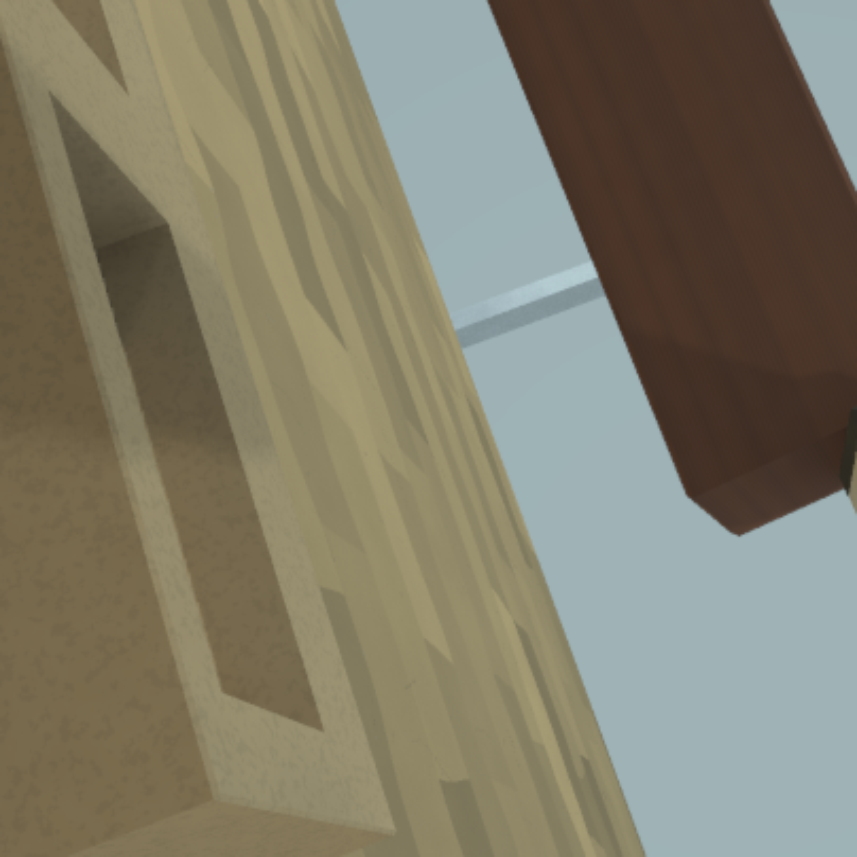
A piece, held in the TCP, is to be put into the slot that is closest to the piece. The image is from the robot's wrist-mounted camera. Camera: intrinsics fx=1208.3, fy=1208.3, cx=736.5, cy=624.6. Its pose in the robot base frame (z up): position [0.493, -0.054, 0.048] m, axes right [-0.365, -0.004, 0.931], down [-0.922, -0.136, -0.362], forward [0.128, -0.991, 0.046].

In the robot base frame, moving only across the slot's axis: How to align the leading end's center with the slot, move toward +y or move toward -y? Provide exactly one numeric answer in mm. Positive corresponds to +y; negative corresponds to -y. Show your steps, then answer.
Move toward the bottom of the picture ≈ -0.1 mm, along [-0.91, -0.42, 0.00]
Move away from the viewer ≈ -4.1 mm, along [0.42, -0.91, 0.00]
y: -0.1 × -0.42 + -4.1 × -0.91 = 3.8 mm
So: 3.8

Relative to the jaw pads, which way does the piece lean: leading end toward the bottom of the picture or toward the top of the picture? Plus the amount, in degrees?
0 degrees

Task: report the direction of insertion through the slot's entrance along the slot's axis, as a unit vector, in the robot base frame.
[0.00, 0.00, -1.00]

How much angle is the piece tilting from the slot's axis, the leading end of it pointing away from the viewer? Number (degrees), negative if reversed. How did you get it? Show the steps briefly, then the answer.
If it were straight, the piece would be seen about 93° from end-on
It's seen about 83° from end-on
Its tail end leans 93 - 83 = 10° toward the viewer, so its leading end points away from the viewer
So: 10

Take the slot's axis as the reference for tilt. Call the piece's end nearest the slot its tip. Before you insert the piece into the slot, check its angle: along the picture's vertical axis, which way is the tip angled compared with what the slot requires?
Down

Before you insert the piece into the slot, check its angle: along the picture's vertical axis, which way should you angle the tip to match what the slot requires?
Up

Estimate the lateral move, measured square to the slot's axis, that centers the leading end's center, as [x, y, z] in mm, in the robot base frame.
[-1.6, 3.7, 0.0]

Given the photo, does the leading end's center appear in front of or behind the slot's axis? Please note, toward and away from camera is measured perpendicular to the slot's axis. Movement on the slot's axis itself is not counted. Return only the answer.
behind

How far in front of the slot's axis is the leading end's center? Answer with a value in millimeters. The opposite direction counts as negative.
-4.1
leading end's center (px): (609,267)
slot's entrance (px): (190,421)
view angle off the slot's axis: 74 degrees
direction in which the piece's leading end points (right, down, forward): [-0.90, 0.40, 0.16]

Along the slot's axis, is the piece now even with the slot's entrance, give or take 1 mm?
no
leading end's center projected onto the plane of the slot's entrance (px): (204,417)
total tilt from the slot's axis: 12 degrees
